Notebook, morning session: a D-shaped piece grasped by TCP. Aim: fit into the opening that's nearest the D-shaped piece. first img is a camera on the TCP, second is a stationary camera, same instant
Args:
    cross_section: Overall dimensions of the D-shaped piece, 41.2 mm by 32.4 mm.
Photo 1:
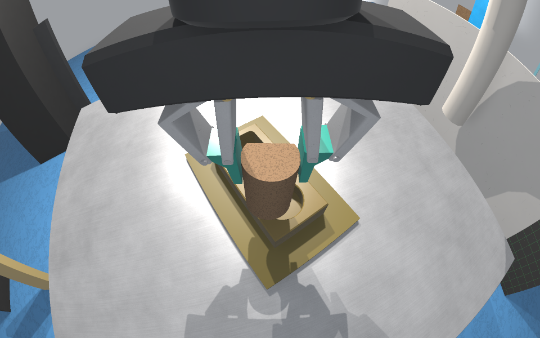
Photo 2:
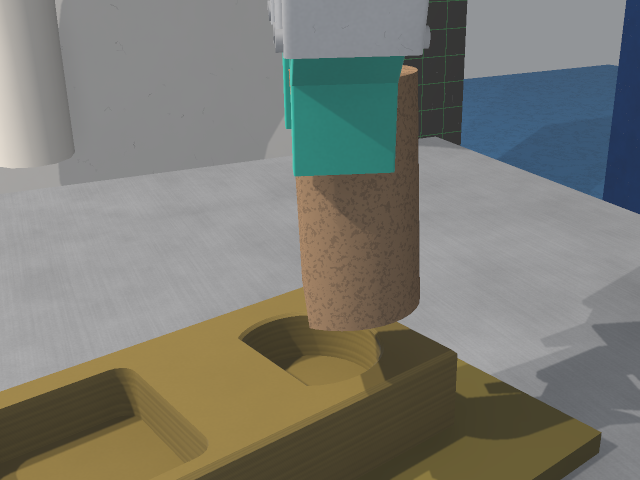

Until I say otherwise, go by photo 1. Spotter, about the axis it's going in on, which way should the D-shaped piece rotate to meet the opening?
Counterclockwise
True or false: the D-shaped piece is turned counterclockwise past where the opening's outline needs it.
False
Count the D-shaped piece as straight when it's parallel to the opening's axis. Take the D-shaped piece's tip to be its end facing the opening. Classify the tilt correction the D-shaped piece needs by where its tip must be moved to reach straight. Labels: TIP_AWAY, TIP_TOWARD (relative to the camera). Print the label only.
TIP_AWAY
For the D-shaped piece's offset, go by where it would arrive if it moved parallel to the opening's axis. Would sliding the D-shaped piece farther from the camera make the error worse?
No
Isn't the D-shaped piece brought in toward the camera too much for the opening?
Yes
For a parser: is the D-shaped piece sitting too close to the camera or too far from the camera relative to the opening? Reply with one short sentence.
It is too close to the camera.
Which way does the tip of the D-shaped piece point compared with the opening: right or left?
Left
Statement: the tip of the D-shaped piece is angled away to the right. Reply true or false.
false
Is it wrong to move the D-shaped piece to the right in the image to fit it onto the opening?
No
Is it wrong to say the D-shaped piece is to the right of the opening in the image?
Yes
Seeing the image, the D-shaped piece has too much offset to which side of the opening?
The left
